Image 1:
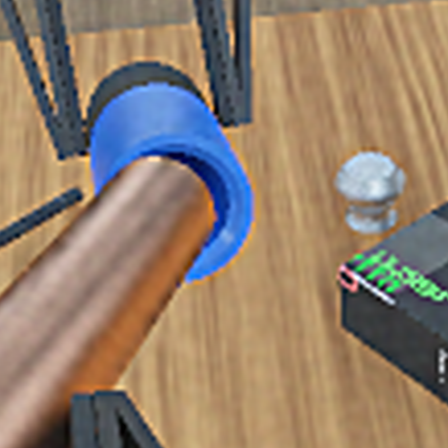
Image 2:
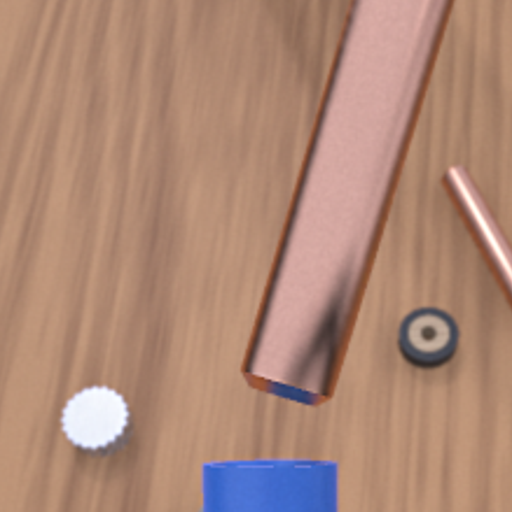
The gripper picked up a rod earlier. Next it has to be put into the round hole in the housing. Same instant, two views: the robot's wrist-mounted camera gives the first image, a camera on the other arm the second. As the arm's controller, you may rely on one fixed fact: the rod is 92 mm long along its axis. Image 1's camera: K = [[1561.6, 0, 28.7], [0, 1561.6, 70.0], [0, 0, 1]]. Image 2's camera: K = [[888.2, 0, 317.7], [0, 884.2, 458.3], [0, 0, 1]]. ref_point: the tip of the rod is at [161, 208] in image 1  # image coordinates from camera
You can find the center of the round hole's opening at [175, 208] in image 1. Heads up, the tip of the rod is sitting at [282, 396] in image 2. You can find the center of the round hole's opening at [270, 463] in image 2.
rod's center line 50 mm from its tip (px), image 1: [48, 352]
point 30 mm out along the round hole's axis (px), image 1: [199, 277]
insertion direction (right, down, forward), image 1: [0.00, -0.18, 0.98]
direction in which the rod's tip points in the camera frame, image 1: [0.30, -0.20, 0.93]
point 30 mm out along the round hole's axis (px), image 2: [267, 269]
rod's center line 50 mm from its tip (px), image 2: [380, 71]
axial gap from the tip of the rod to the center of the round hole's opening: 10.3 mm
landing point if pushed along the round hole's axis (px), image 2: [283, 464]
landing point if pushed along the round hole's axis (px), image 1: [155, 187]
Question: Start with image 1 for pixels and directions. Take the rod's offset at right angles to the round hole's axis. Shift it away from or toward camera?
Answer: Away
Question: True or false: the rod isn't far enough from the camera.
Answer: True
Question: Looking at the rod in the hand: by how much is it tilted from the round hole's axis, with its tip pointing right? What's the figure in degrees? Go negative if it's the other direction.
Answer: 17
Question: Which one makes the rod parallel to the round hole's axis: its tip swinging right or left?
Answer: left
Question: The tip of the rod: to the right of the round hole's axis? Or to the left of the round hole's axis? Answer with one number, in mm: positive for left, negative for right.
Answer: 1.8
